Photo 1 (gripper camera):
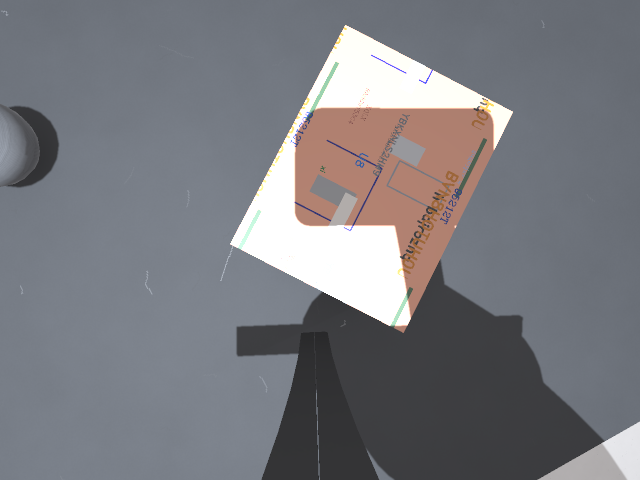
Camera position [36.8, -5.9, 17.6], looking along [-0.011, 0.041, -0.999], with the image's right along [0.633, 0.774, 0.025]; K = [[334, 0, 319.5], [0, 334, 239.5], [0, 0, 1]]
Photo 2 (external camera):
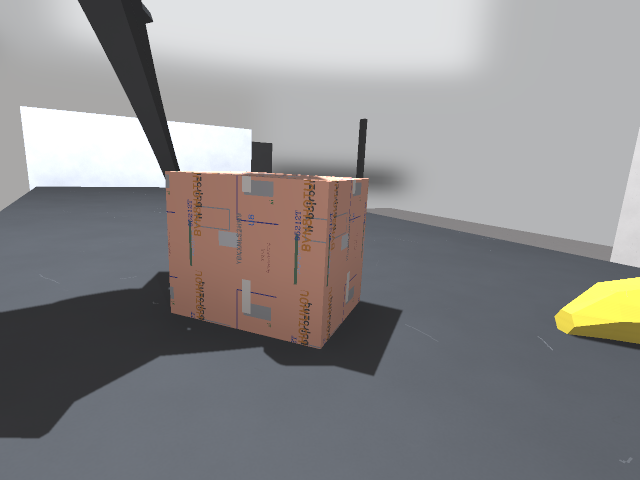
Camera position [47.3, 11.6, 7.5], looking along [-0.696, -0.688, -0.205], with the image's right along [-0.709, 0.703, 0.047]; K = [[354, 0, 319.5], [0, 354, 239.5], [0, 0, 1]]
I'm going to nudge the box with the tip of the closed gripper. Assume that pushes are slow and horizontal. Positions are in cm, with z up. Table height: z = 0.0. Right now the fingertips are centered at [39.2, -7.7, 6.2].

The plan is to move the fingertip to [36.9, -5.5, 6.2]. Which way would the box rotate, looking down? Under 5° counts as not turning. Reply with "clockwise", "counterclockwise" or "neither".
clockwise
